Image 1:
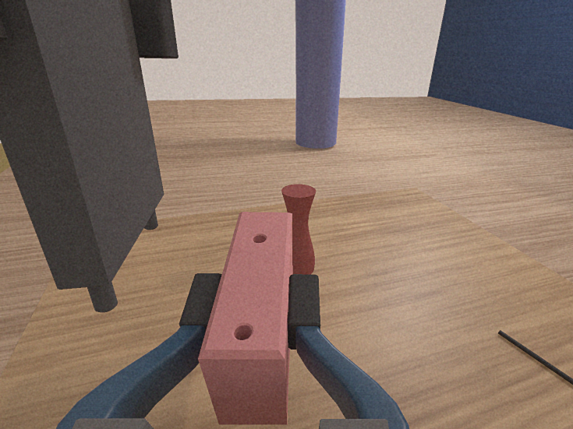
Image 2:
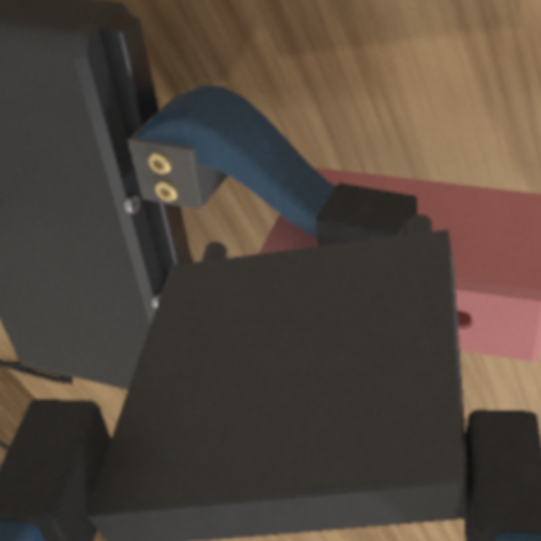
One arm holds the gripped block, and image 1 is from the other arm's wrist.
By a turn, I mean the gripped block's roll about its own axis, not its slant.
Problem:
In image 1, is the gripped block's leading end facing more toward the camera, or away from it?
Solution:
Away
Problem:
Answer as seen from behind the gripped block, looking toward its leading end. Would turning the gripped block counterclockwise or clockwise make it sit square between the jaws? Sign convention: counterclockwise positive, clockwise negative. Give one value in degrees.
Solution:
-11
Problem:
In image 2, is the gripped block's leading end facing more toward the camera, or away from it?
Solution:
Away
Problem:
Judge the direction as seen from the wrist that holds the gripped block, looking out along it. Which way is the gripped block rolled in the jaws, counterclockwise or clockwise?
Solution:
Counterclockwise
